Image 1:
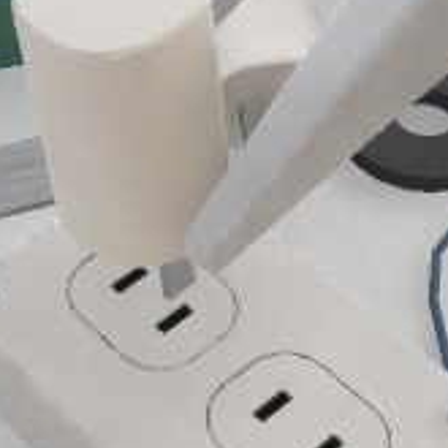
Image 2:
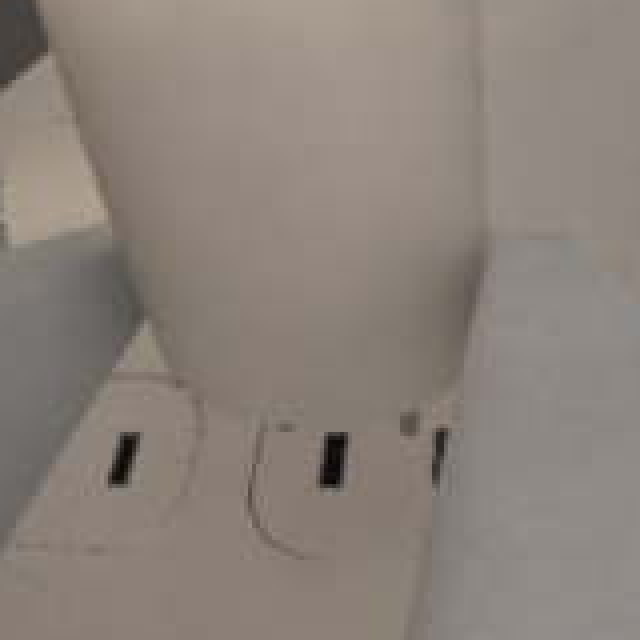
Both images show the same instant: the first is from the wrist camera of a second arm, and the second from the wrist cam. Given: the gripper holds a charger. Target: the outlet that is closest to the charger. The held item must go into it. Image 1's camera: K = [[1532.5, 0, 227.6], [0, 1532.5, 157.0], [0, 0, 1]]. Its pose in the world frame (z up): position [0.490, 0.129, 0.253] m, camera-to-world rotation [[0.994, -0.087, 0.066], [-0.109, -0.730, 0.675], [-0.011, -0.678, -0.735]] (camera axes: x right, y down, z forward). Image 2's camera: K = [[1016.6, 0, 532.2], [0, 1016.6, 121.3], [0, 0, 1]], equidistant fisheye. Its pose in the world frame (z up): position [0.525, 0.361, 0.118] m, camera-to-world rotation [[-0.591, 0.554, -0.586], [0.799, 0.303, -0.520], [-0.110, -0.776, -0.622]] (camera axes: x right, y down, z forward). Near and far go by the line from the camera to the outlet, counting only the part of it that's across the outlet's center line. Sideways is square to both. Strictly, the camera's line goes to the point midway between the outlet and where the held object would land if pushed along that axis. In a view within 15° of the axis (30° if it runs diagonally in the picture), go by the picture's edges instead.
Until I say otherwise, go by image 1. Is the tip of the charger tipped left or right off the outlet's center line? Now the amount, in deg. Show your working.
Tip at (157, 273)
50 mm back along its center line: (120, 58)
If it were straight, that would be at (142, 75)
The difference has a component of 20.9 px left
At about 6.32 px/mm, that's 20.9 / 6.32 = 3.3 mm
Its top leans asin(3.3 / 50) = 4° that way, so its tip points right
Answer: Right, 4°

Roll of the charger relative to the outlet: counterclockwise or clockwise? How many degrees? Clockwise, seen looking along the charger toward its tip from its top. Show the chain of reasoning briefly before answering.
Across its tip, its midline runs from (143, 282) to (170, 263)
Matched to the outlet, that would run from (143, 282) to (170, 263)
So it's rolled about 0°
Answer: 0°

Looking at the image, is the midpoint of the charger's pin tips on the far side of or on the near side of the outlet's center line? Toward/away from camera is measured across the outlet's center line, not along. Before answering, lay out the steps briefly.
Image 1: tip at (157, 273), outlet at (151, 298)
Image 2: tip at (350, 411), outlet at (388, 458)
Let g be the gap along the axis, d the offset away from image 1's camera, and s the offset to the right in image 1
s ≈ 1.3 mm
In image 1 it looks 4.5 mm out along the axis: 0.61 g + 0.79 d = 4.5
In image 2 it looks 5.9 mm out along the axis: 0.58 g - 0.72 d - 0.4 s = 5.9
Solving: g = 9.3 mm, d = -1.5 mm
Answer: Near side
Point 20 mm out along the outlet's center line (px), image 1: (146, 229)
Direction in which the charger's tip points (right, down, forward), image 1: [0.08, 0.73, 0.67]
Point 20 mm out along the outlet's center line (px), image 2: (343, 345)
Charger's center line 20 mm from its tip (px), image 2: (321, 281)
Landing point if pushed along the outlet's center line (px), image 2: (371, 459)
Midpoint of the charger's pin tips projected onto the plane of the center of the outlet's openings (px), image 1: (159, 304)

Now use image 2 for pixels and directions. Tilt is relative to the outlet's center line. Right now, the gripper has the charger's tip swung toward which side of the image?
Left

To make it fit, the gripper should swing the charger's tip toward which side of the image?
Right
